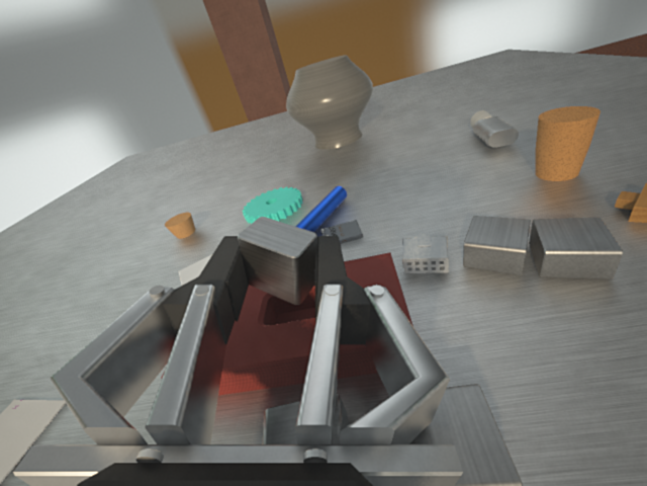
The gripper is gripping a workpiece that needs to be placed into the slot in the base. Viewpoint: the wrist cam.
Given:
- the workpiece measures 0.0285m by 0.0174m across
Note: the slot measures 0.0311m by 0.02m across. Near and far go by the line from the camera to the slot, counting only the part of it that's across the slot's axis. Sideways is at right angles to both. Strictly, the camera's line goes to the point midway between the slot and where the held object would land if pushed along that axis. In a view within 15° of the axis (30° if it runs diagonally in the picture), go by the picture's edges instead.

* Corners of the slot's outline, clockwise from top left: [267, 293], [324, 283], [324, 312], [260, 324]
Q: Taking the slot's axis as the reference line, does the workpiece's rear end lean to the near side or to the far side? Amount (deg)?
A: 10 deg to the near side
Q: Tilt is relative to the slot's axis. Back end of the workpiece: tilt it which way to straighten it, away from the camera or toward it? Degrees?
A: Away from the camera, 10°
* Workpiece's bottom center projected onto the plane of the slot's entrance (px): [292, 306]
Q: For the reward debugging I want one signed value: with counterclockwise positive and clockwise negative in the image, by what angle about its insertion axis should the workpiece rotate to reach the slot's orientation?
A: 27°
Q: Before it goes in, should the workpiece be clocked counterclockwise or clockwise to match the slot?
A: counterclockwise
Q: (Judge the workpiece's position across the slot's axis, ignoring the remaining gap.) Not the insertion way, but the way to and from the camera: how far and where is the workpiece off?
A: 2.0 mm too close to the camera
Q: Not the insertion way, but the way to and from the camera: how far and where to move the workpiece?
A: 2.0 mm farther from the camera
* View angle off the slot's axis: 48 deg
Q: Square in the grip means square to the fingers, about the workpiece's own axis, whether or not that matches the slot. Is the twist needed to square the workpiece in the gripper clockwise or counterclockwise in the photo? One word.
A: counterclockwise
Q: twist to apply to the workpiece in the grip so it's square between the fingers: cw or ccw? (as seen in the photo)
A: ccw
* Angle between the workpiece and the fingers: 86 deg
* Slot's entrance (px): [293, 302]
